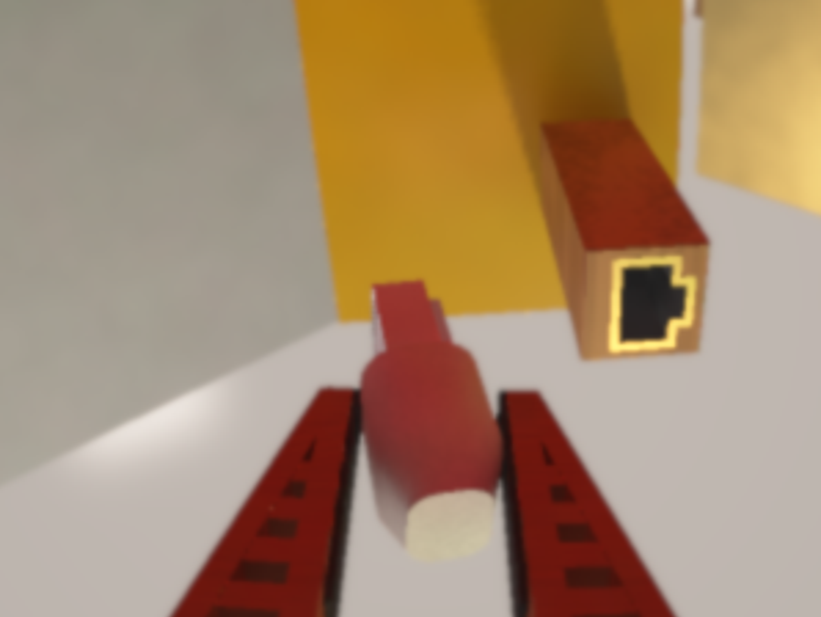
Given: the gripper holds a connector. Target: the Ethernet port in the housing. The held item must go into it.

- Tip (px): (397, 315)
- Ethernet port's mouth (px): (645, 304)
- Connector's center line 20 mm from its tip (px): (425, 428)
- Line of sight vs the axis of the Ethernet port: 34 deg
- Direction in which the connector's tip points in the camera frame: [-0.19, -0.62, 0.76]
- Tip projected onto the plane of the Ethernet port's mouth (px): (397, 309)
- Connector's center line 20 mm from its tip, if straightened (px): (390, 410)
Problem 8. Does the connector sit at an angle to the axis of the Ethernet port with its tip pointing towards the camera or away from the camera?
Towards
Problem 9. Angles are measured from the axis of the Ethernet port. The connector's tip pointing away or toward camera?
toward
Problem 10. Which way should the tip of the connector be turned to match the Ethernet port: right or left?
Right
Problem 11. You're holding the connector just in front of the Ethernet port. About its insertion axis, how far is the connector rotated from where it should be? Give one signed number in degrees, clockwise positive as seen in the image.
+5°
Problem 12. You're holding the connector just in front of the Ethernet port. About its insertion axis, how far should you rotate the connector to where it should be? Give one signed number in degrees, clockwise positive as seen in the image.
-5°
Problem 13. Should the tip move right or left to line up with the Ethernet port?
Right
